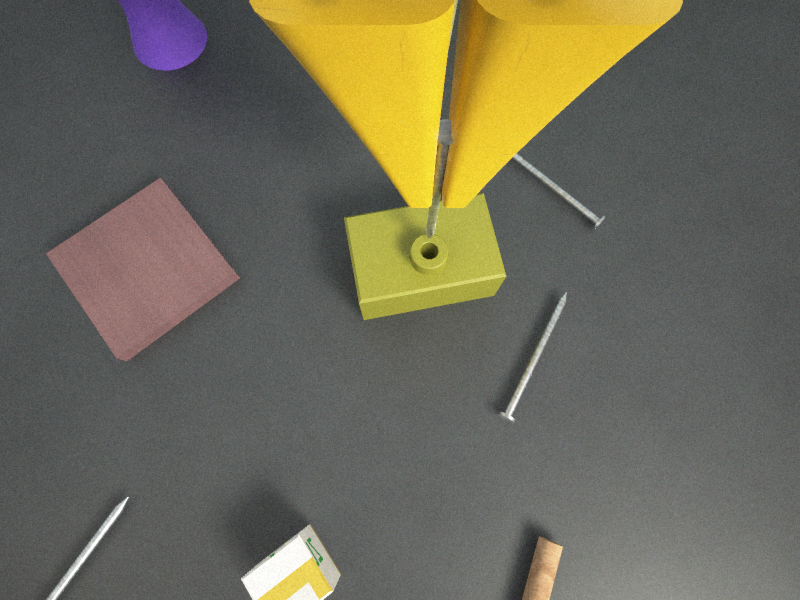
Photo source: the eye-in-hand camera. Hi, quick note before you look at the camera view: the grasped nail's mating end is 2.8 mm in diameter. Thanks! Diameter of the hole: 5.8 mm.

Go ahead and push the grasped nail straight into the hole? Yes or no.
No. Swing the grasped nail's back end 4° nearer to the camera, pivoting on its bottom. Shift the grasped nail 4.1 mm nearer to the camera. Then push it straight in.
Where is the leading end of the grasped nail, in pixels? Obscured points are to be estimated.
(429, 238)
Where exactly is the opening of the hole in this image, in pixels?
(429, 250)
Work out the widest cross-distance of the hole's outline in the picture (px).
18 px
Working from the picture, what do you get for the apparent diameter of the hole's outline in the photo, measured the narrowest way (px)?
16 px
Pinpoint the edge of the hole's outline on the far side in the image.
(430, 242)
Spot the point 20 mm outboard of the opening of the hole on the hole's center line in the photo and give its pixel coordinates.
(433, 223)
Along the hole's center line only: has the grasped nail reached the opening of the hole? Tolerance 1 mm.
yes
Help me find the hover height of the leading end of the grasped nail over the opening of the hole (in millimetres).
0.2 mm
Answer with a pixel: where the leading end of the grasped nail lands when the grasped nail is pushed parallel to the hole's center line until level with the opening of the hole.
(429, 238)
